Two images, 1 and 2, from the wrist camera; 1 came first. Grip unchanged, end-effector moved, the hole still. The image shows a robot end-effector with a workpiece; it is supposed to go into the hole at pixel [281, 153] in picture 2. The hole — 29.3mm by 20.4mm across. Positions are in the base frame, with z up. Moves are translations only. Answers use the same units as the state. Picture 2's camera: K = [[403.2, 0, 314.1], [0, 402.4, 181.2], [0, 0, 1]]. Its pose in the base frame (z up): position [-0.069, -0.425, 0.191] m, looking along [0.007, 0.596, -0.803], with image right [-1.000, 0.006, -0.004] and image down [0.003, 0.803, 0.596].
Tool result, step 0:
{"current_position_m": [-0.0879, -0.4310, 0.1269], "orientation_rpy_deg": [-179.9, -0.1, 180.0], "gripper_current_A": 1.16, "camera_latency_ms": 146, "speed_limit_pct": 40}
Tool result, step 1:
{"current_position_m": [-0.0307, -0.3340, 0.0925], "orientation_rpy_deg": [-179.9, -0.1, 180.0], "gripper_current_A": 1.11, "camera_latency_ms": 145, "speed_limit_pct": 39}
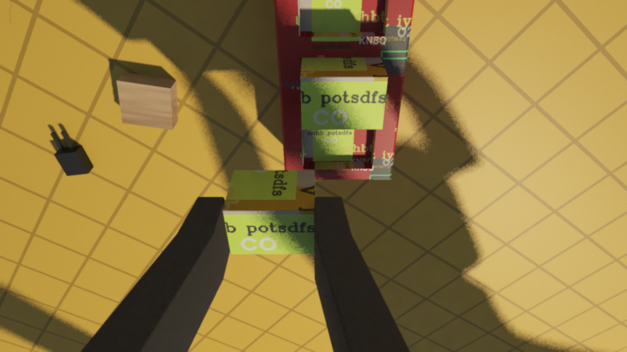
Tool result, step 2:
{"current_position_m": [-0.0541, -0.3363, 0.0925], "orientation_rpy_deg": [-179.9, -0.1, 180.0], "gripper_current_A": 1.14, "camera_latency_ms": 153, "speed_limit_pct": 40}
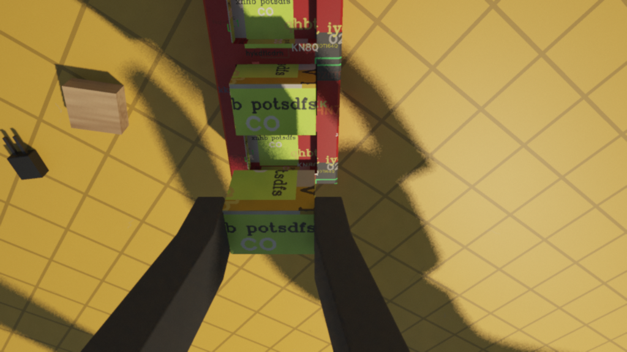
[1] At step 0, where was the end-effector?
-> [-0.0879, -0.4310, 0.1269]
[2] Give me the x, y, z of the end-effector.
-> [-0.0541, -0.3363, 0.0925]
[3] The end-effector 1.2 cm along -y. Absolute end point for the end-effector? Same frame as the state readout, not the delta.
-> [-0.0541, -0.3483, 0.0925]
